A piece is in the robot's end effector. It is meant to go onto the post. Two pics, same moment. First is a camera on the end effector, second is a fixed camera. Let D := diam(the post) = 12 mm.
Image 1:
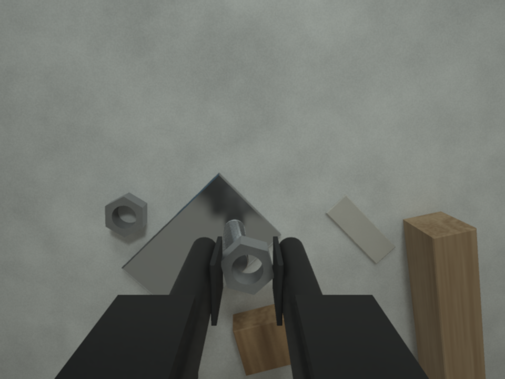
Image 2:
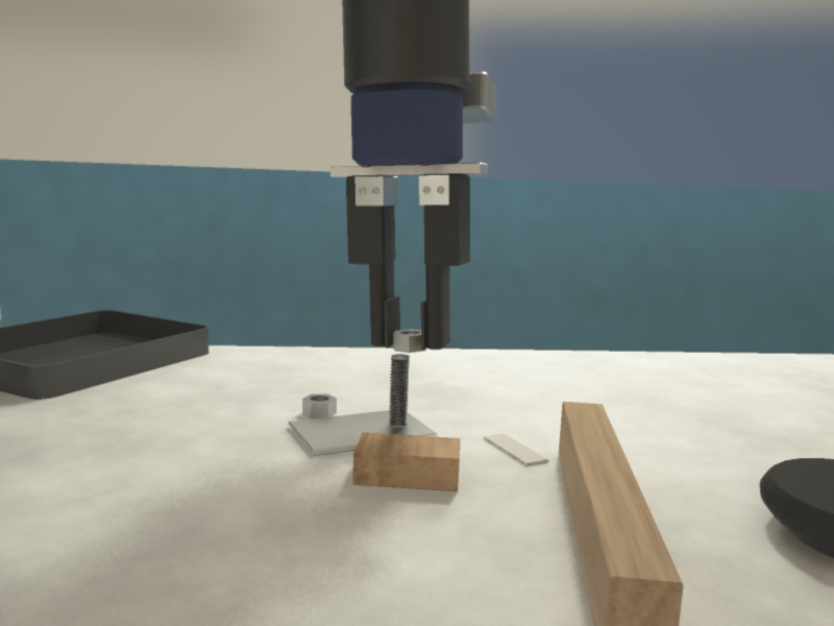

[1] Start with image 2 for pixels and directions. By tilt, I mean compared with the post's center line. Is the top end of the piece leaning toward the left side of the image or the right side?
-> Left side

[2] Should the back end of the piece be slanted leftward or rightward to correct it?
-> It should be slanted rightward.

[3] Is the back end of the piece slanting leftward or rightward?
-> It slants leftward.

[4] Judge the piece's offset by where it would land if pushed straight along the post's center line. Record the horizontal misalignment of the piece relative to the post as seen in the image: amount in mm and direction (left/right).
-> 6.0 mm right

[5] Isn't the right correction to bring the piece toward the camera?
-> Yes
